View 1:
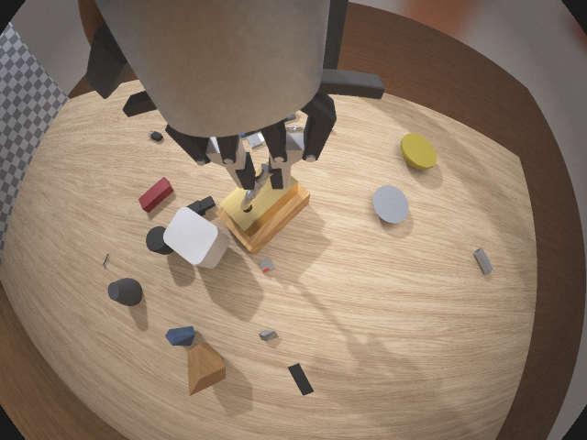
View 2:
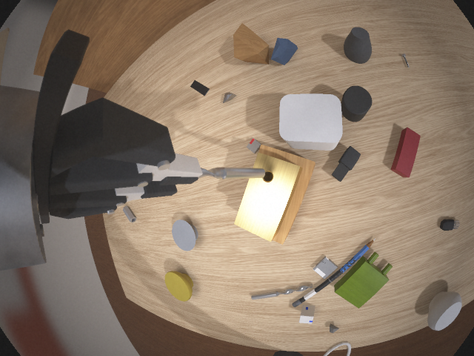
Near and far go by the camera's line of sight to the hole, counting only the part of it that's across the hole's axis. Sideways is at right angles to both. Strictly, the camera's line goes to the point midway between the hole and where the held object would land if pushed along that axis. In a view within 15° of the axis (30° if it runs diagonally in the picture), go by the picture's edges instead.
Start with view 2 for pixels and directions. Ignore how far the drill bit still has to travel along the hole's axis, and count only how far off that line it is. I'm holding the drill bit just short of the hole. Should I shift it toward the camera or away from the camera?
I should shift it toward the camera.

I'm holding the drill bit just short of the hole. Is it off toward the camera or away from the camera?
It's off away from the camera.

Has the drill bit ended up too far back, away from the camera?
Yes

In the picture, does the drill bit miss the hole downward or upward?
It misses upward in the picture.

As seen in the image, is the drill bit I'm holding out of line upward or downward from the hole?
upward

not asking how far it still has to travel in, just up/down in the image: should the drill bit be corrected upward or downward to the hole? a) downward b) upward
a

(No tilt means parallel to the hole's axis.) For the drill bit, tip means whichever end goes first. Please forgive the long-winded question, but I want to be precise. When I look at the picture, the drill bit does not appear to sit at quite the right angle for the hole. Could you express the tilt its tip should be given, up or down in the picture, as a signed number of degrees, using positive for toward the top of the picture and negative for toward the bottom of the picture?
-3°

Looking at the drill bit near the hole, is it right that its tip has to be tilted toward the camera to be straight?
No

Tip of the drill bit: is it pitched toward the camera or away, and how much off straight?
Toward, 21°
